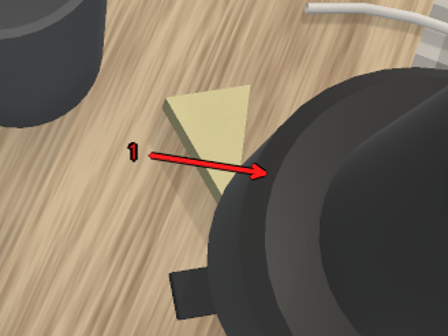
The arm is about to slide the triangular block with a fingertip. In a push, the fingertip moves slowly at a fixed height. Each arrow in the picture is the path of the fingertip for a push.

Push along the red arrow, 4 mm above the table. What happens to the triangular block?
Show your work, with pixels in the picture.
The push goes from [151, 155] to [263, 173].
In the picture, it goes mostly right.
The center of mass is at [213, 136].
The push's line passes below the center of mass.
Pushing right, below the center of mass, turns it counterclockwise.
Answer: It slides, and turns counterclockwise by about 45° (seen from above).
